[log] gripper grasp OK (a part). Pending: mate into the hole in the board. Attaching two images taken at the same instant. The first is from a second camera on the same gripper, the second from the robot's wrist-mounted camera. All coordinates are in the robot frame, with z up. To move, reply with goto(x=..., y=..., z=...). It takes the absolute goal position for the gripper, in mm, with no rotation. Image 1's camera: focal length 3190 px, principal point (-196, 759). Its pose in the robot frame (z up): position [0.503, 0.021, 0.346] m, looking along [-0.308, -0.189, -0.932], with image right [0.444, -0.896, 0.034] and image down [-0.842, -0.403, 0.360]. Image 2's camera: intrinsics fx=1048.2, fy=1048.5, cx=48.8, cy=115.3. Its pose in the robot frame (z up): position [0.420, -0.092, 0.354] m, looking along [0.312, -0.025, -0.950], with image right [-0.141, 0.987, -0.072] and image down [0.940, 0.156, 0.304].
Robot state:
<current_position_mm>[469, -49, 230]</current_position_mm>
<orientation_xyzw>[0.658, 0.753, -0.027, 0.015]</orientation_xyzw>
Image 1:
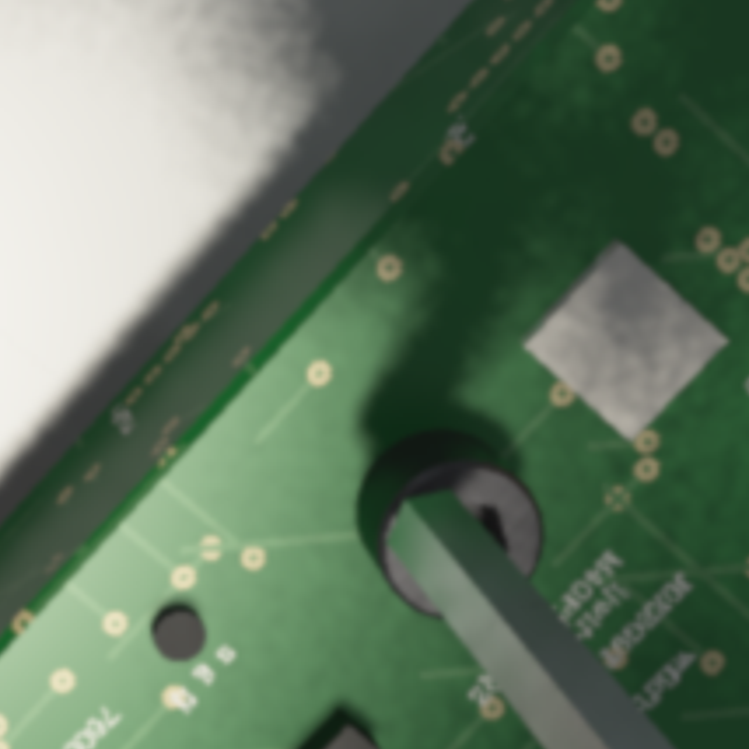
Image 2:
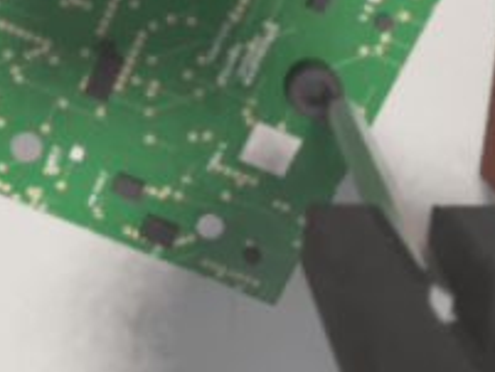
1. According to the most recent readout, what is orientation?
[0.658, 0.753, -0.027, 0.015]
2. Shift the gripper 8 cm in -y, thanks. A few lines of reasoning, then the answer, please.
Now at [469, -49, 230]
Move by [0, -80, 0]
x: 469 + 0 = 469
y: -49 - 80 = -129
z: 230 + 0 = 230
Final answer: goto(x=469, y=-129, z=230)
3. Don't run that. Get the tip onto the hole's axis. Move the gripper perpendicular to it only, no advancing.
goto(x=468, y=-53, z=230)
